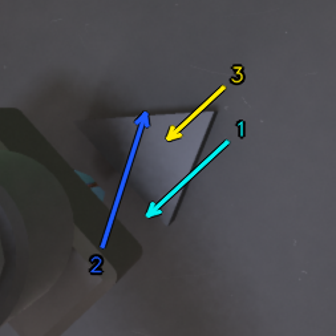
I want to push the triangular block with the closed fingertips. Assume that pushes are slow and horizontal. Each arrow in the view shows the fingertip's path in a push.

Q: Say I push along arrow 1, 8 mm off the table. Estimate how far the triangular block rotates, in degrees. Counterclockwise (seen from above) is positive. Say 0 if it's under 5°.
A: -21
